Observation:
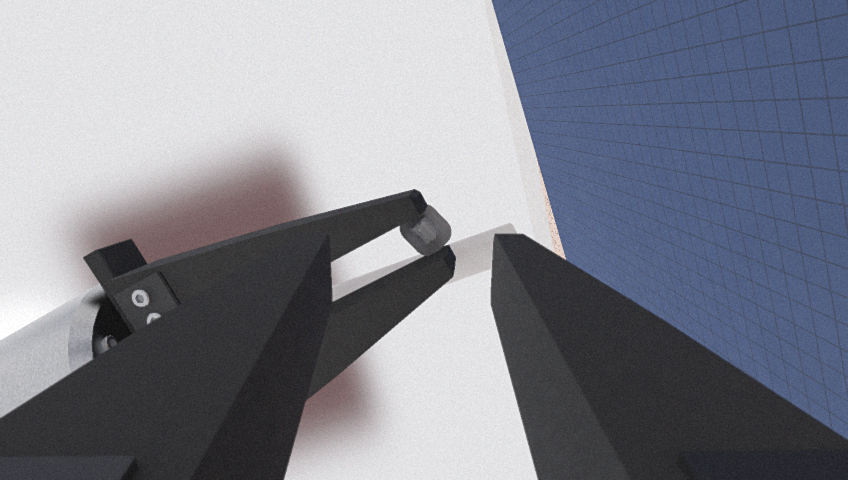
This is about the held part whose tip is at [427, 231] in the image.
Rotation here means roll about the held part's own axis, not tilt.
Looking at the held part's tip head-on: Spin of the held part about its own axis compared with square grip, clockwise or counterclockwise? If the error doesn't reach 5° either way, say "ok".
counterclockwise
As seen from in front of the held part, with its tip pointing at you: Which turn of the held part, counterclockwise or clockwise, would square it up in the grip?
clockwise
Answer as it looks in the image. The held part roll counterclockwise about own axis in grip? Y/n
yes
